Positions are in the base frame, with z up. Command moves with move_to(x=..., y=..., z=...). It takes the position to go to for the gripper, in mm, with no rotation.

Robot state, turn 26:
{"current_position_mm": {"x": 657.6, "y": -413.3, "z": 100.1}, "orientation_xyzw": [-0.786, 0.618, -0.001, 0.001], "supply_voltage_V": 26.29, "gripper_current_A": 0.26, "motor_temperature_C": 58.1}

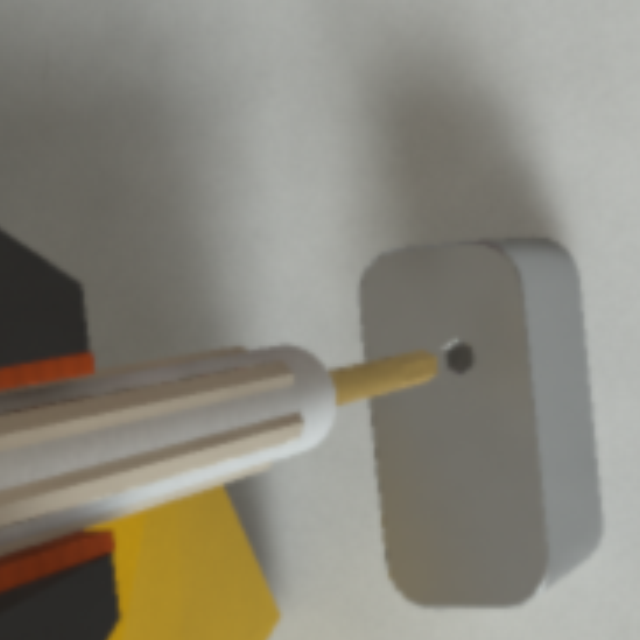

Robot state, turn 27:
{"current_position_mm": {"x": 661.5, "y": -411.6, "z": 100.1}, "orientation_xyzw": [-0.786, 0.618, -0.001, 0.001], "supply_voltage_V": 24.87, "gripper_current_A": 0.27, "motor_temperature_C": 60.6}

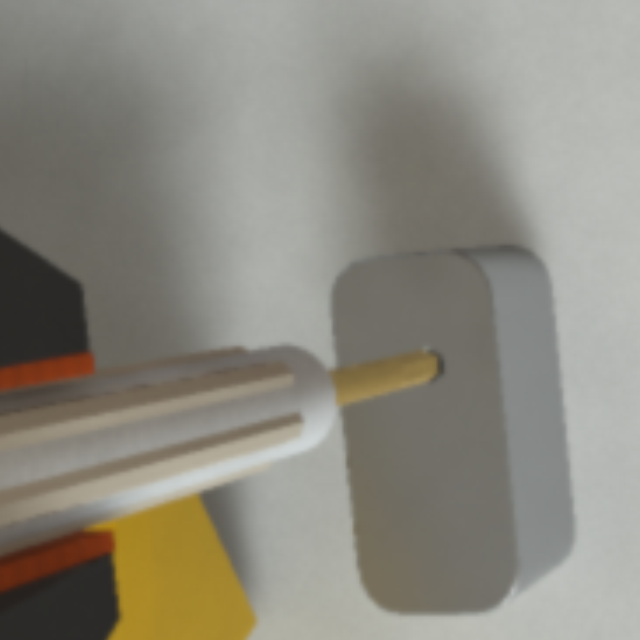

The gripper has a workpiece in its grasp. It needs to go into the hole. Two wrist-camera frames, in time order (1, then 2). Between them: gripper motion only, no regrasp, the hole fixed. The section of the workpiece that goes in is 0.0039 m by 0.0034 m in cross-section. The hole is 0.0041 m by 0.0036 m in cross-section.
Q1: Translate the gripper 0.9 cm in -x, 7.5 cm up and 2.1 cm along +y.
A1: move_to(x=652.5, y=-390.6, z=175.1)

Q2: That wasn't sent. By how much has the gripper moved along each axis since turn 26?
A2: {"x": 3.9, "y": 1.7, "z": 0.0}

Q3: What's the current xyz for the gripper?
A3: {"x": 661.5, "y": -411.6, "z": 100.1}
